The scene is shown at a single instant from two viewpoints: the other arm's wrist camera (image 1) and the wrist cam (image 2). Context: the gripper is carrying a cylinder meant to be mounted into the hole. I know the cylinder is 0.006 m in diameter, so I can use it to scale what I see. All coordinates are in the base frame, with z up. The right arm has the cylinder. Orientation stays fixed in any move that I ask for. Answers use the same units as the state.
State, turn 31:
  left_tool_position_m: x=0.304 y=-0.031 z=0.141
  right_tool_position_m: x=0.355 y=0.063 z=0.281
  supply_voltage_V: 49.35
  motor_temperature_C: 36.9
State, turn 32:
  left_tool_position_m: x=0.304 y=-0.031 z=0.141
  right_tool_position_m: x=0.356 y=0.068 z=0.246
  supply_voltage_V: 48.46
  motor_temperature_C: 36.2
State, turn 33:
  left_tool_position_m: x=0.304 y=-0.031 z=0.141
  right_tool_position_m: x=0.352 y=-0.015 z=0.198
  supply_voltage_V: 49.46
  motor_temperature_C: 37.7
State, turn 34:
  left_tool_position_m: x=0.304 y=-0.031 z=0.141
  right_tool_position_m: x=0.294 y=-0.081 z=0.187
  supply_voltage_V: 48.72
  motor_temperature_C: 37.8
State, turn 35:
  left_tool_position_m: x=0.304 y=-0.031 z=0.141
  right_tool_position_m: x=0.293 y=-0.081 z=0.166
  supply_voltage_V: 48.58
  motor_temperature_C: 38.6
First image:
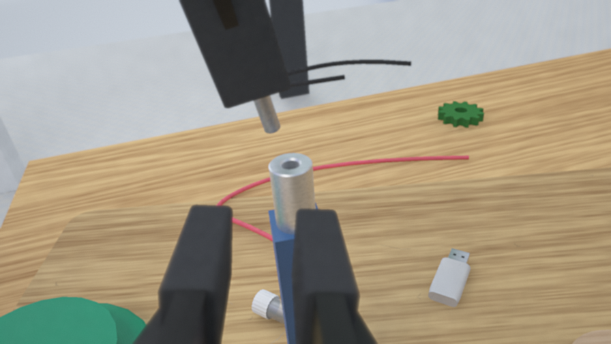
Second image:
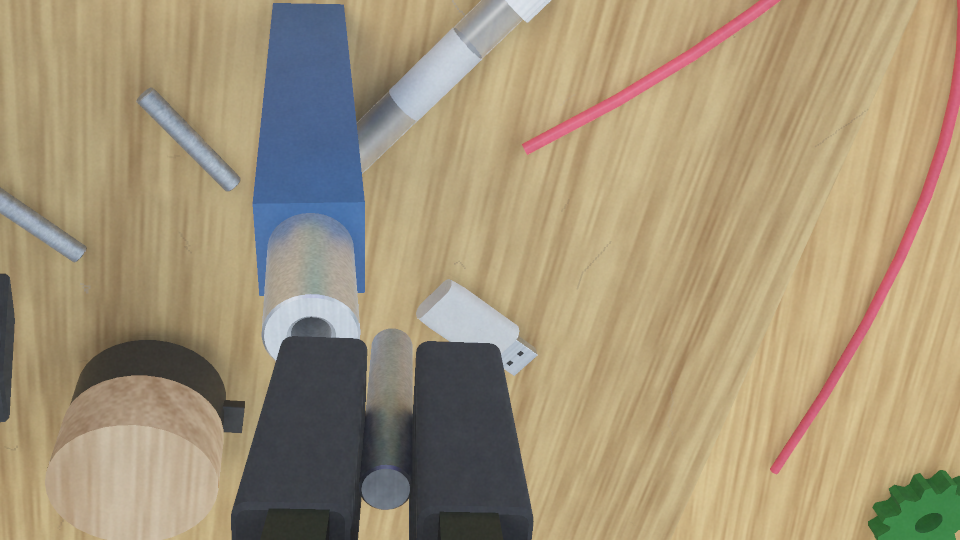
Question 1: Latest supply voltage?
48.58 V
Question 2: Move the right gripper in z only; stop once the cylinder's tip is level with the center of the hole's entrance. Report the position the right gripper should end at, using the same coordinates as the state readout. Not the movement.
x=0.293 y=-0.081 z=0.158
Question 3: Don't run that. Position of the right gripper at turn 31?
x=0.355 y=0.063 z=0.281
